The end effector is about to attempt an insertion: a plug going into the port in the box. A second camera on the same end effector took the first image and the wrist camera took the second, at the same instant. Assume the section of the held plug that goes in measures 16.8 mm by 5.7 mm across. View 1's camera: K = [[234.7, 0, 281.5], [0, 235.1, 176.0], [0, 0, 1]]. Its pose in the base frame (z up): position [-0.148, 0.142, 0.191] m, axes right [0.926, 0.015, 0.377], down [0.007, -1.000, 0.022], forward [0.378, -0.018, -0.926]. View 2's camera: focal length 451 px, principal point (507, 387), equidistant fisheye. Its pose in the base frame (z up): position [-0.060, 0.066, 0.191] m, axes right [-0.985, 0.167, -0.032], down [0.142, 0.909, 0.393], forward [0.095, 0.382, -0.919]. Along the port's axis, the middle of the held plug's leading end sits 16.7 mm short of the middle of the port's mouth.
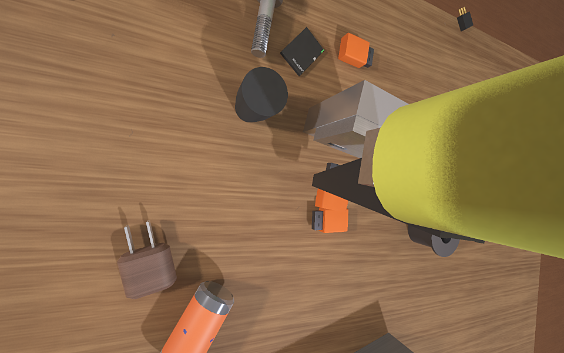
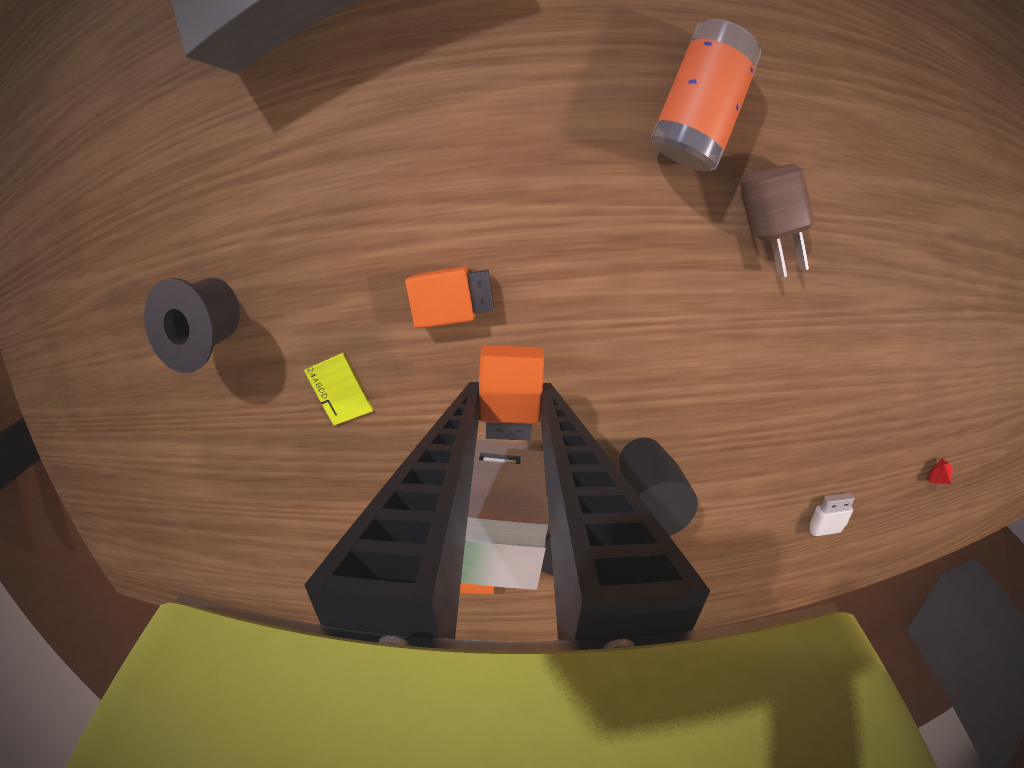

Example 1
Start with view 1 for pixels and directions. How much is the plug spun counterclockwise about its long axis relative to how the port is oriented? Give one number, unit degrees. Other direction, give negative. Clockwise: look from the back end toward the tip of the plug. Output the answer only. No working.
1
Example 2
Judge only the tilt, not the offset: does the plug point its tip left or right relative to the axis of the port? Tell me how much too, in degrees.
left, 3 deg
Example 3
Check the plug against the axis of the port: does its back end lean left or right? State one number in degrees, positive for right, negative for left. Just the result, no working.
3
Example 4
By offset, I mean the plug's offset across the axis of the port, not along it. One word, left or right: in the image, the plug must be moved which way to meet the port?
left
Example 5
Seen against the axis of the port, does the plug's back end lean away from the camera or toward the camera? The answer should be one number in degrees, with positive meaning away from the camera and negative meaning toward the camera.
1
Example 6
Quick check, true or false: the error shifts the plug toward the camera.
True
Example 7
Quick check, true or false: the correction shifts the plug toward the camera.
False
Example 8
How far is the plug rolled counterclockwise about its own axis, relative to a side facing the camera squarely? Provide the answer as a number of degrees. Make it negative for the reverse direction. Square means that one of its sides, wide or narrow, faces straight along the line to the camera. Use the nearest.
-34
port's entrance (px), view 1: (337, 146)
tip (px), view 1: (338, 165)
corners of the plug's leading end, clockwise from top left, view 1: (327, 162), (331, 162), (349, 167), (345, 167)
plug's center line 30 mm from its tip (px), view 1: (331, 204)
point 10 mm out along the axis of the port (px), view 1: (334, 158)
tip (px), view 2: (508, 436)
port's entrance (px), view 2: (500, 458)
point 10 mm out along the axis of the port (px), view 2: (502, 437)
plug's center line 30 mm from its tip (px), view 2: (511, 361)
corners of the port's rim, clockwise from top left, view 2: (479, 452), (520, 456), (520, 464), (478, 460)
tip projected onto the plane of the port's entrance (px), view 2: (504, 472)
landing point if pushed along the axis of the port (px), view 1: (343, 144)
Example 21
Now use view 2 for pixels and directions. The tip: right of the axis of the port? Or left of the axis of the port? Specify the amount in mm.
right, 2 mm
